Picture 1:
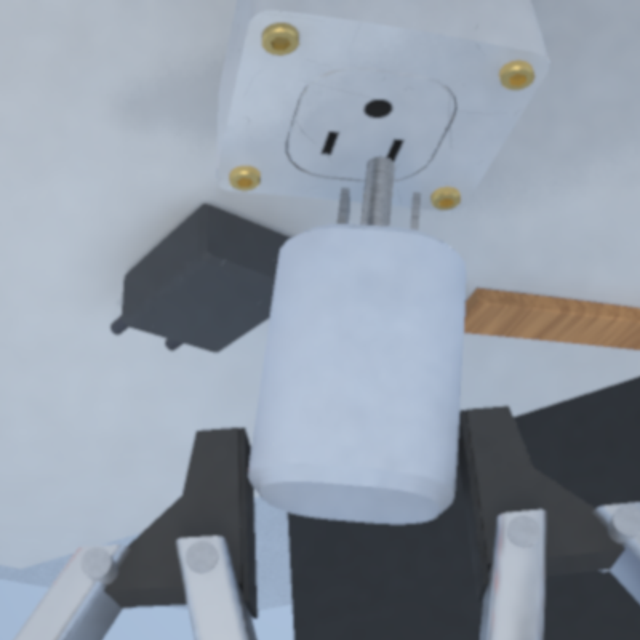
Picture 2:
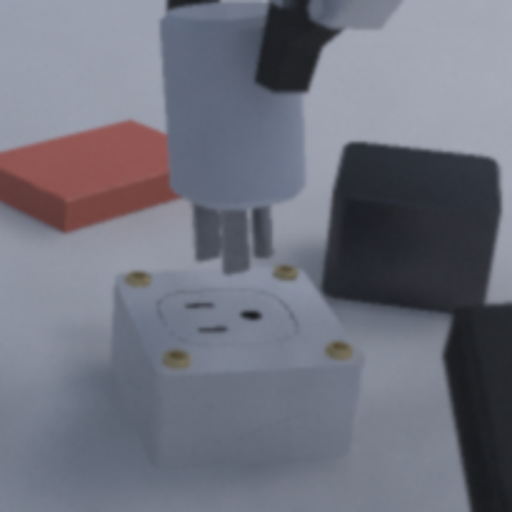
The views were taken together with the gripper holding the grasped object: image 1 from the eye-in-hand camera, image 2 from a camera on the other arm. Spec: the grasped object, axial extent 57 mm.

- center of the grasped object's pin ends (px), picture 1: [381, 182]
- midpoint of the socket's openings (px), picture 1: [369, 129]
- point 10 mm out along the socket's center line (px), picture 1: [373, 170]
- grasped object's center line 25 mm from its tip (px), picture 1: [368, 308]
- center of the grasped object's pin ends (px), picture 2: [241, 261]
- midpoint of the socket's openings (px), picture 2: [227, 316]
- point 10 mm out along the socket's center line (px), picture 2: [230, 277]
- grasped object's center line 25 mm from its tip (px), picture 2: [236, 156]
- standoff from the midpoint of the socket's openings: 14 mm
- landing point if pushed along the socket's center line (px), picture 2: [236, 316]
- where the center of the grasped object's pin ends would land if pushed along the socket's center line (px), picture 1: [374, 122]
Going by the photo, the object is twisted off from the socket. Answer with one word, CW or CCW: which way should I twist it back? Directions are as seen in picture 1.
CW
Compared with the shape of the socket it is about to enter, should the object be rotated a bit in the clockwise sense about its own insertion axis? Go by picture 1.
Yes
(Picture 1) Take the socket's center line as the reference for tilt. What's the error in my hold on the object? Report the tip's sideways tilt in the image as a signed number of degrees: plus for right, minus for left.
10°
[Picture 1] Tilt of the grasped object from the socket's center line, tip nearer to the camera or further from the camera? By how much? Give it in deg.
nearer, 2°
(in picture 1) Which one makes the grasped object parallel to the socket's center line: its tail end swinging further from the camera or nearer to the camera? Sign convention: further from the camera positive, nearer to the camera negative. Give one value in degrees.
-2
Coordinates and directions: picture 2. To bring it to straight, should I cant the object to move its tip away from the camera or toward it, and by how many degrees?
Tip away from the camera, 6°
